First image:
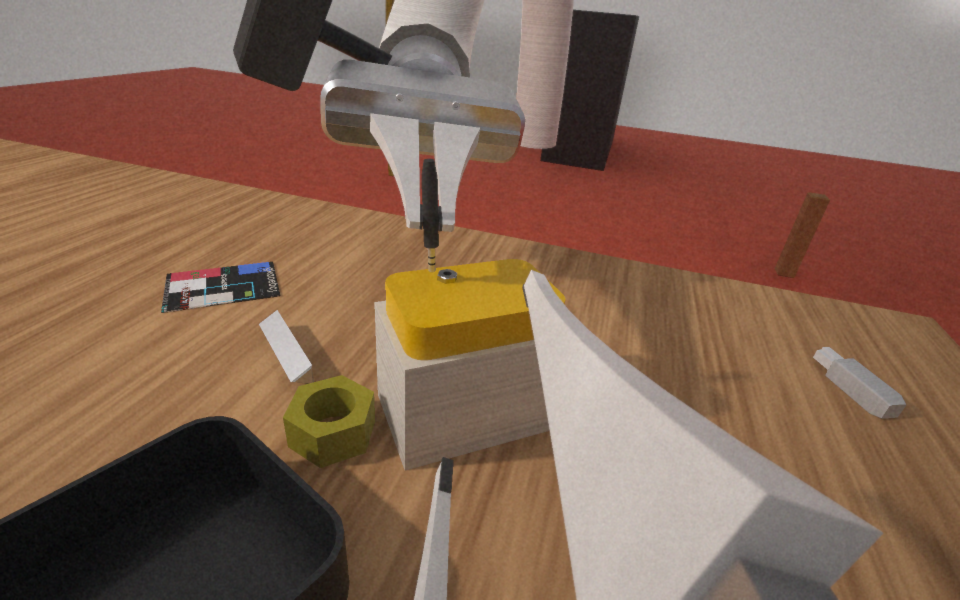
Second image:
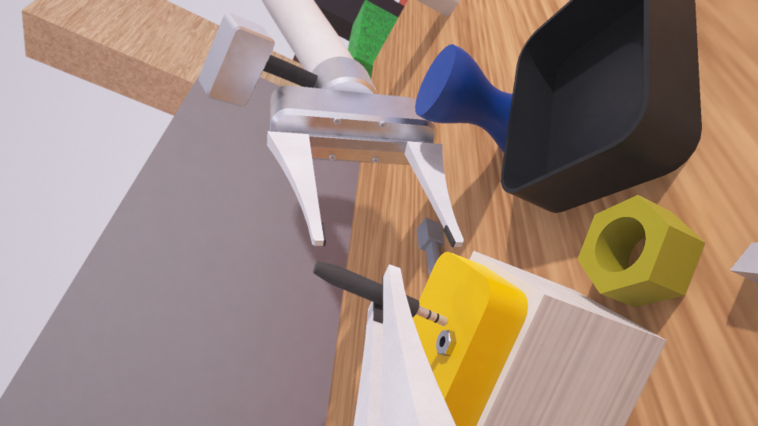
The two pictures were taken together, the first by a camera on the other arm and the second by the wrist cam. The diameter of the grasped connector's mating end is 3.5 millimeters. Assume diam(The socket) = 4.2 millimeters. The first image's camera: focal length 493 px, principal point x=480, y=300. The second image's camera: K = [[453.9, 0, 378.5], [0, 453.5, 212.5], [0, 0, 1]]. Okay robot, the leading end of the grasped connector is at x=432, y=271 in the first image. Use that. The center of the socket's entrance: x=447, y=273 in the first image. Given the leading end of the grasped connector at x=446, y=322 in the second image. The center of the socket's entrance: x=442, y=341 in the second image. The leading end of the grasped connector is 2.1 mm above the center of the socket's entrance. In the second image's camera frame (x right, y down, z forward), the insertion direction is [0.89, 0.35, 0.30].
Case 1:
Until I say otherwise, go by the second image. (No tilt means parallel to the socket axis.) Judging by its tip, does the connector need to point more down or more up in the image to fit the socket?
up
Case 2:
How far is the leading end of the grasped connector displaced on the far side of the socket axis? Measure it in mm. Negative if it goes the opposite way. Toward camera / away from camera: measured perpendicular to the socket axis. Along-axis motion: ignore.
-2.7
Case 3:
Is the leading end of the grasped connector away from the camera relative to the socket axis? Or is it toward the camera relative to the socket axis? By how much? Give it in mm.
2.7 mm toward
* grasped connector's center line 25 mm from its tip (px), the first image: x=430, y=223
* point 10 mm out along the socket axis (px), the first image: x=448, y=254
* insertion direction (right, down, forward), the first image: [-0.08, 0.85, 0.51]
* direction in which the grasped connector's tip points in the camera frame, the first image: [-0.03, 0.82, 0.57]
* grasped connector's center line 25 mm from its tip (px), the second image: x=388, y=297
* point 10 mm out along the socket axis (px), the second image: x=419, y=334
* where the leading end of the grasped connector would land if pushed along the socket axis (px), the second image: x=451, y=323
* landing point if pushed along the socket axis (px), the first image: x=432, y=275
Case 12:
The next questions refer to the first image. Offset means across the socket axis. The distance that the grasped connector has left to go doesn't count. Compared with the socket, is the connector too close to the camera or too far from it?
Too close
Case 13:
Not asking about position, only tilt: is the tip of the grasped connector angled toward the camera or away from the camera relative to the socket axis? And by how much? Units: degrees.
3° away
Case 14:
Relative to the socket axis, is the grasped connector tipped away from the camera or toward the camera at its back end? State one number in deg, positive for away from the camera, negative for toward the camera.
-3
